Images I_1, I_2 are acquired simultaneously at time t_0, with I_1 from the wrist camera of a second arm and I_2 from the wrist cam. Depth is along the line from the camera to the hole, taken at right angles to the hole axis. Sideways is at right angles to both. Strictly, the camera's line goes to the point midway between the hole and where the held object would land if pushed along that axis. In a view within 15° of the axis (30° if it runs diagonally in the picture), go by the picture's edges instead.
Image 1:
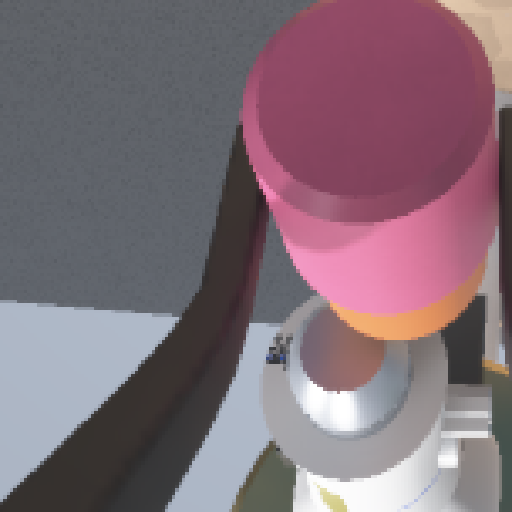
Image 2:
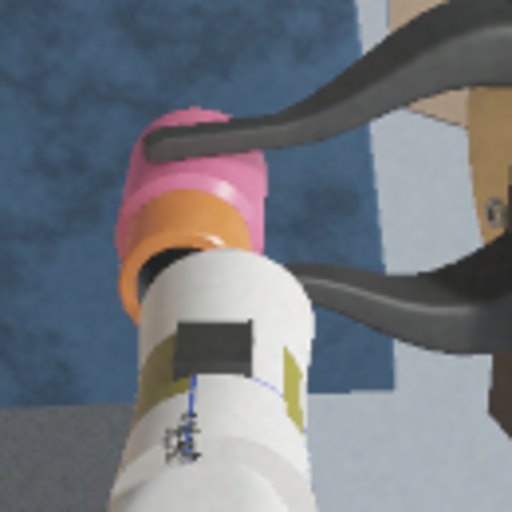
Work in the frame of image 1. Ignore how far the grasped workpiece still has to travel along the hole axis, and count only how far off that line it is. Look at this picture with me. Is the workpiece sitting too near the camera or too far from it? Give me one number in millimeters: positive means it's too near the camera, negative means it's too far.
+3 mm
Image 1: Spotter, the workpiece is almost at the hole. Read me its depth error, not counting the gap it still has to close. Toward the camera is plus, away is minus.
+3 mm
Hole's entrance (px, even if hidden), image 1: [403, 252]
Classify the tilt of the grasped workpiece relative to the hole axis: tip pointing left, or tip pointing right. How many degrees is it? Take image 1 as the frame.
0.0 degrees
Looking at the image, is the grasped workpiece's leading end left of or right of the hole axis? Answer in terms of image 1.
Left
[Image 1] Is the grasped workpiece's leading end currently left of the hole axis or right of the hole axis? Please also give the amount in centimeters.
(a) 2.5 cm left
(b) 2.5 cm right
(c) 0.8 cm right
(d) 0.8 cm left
d
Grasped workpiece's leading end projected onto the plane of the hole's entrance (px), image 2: [232, 245]
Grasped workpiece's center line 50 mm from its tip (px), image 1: [389, 465]
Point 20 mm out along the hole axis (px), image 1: [418, 319]
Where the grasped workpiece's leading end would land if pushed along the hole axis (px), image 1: [332, 320]
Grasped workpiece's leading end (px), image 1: [343, 347]
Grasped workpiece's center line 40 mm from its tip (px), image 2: [214, 491]
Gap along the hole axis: 0.8 cm
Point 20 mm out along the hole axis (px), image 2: [172, 379]
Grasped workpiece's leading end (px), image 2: [229, 279]
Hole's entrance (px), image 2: [183, 289]
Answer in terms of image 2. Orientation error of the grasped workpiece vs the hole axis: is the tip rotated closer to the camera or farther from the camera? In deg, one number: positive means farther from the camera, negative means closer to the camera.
0.0
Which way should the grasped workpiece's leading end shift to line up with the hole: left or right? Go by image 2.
Left
